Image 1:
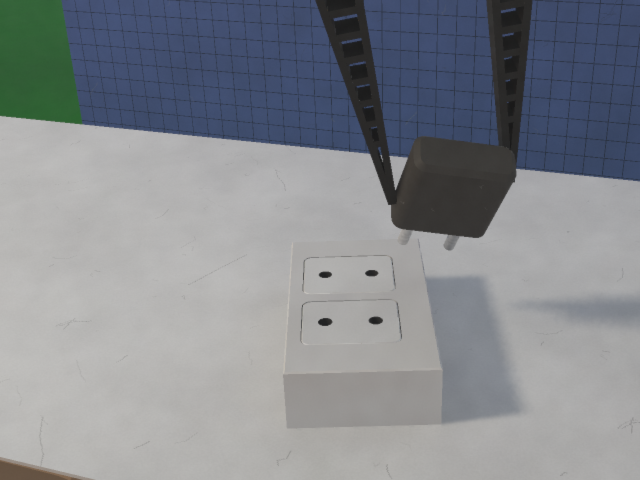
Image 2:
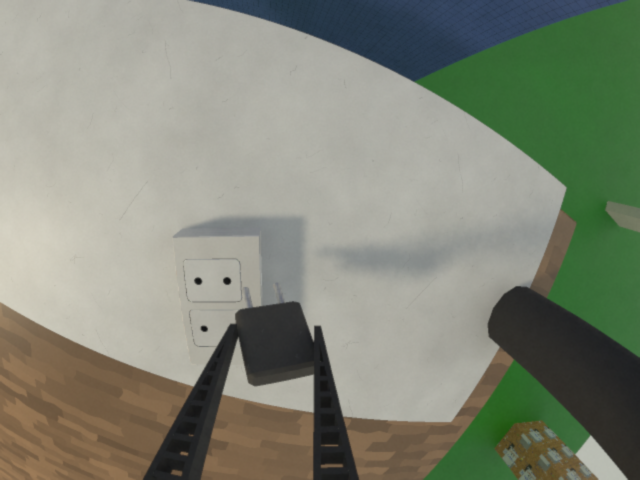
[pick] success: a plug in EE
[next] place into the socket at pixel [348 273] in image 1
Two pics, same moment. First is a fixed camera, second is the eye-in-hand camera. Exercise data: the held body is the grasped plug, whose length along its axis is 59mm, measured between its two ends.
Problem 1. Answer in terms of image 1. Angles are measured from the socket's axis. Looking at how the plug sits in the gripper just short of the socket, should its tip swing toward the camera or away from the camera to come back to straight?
Its tip should swing 29° toward the camera.
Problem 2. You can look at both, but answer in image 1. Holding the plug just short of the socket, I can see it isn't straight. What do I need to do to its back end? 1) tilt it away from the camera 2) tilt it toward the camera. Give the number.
1
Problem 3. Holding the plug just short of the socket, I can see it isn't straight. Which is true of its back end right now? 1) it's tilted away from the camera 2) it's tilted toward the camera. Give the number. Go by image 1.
2
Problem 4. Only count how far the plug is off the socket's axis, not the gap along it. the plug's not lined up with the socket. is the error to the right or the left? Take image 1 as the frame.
to the right
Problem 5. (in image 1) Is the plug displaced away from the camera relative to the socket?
Yes
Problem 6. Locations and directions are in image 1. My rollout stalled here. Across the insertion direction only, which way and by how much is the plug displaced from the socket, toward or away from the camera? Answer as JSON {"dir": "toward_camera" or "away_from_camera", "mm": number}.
{"dir": "away_from_camera", "mm": 3}
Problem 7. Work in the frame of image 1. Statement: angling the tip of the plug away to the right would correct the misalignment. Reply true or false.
true
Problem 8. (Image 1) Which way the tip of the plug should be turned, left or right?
It should be turned to the right.
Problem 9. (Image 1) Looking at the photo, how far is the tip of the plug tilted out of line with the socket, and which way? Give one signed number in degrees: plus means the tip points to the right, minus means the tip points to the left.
-12°
